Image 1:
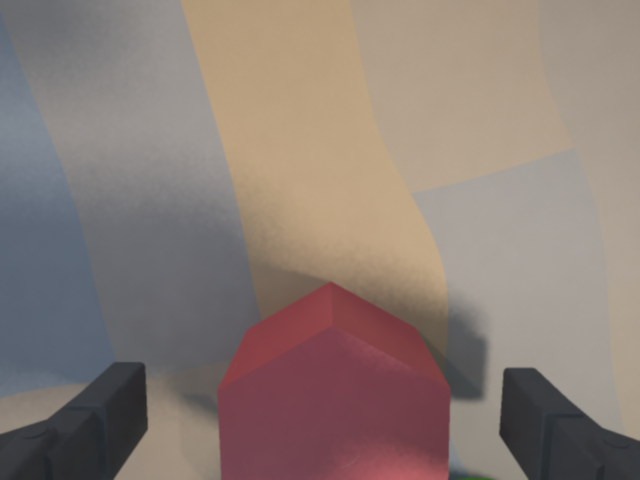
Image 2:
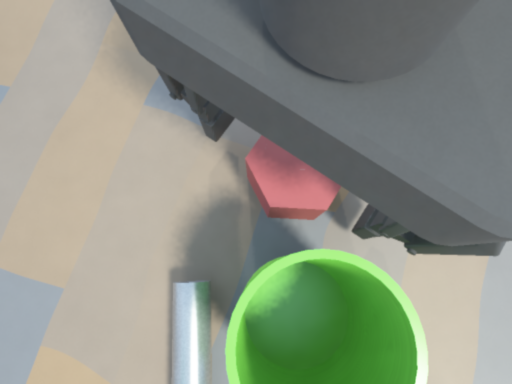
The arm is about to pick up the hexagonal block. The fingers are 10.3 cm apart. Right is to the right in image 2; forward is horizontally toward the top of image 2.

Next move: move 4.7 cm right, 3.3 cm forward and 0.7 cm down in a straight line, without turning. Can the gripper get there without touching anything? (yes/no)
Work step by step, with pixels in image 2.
Path of the gripper's tip: (290, 172) to (356, 129)
Height above the table: 1.6 cm to 0.9 cm
Nothing is in the way.
Answer: yes
